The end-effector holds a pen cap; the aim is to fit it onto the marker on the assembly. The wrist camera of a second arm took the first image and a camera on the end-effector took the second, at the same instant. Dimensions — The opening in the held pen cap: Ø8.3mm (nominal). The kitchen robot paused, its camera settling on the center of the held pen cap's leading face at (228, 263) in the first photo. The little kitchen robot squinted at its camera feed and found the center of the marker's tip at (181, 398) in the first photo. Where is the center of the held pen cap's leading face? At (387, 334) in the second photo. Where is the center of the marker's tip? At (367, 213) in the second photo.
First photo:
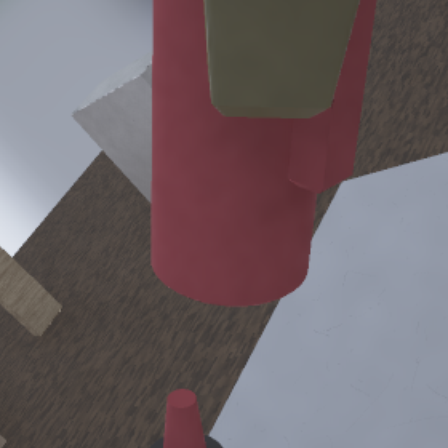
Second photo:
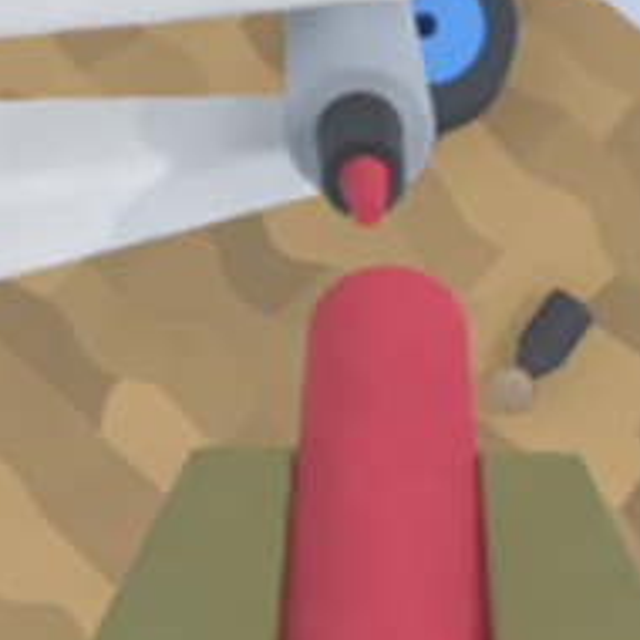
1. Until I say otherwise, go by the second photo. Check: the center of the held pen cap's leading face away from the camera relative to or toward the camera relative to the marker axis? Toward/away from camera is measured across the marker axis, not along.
away
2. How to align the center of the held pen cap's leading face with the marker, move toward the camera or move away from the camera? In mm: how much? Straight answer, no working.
4.1 mm toward
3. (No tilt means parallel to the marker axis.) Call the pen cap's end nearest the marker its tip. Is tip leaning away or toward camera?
toward
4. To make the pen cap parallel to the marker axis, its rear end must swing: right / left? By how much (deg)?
4° right
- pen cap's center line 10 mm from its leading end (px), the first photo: (236, 136)
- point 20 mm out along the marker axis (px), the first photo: (168, 157)
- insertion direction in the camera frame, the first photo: [0.05, 0.92, 0.38]
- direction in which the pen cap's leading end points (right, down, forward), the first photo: [-0.02, 0.90, 0.44]
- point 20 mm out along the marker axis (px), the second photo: (380, 346)
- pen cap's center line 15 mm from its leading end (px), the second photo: (386, 469)
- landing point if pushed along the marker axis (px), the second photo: (379, 261)
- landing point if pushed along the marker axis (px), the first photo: (232, 388)
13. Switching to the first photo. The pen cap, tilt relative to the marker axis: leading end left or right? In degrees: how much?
4° left
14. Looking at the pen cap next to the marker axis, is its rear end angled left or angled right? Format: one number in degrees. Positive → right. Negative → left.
4
